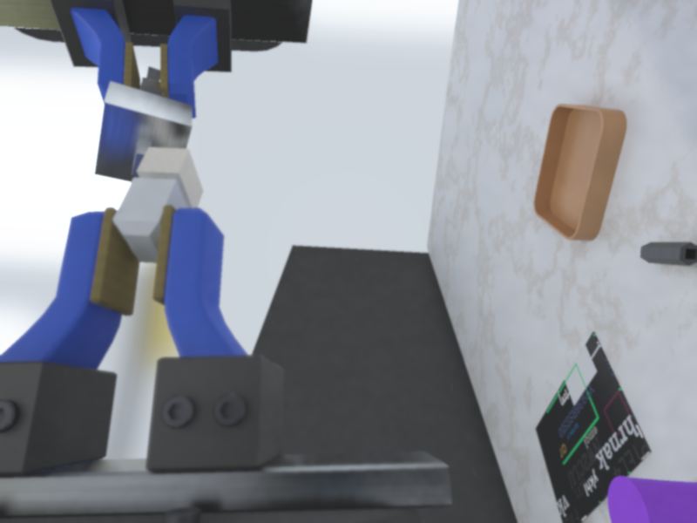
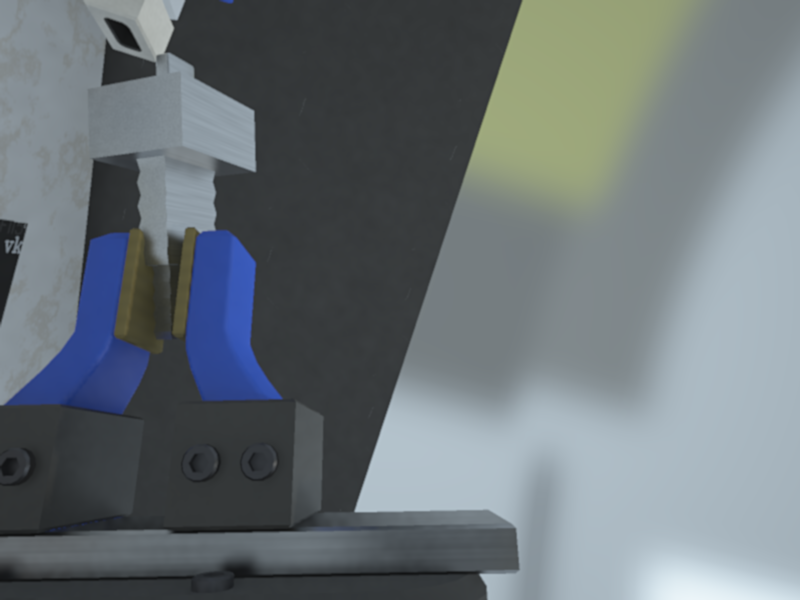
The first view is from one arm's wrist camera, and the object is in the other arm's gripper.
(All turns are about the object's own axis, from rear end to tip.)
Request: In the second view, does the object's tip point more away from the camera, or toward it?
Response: Away

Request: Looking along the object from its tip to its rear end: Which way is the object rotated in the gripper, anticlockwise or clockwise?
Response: Clockwise
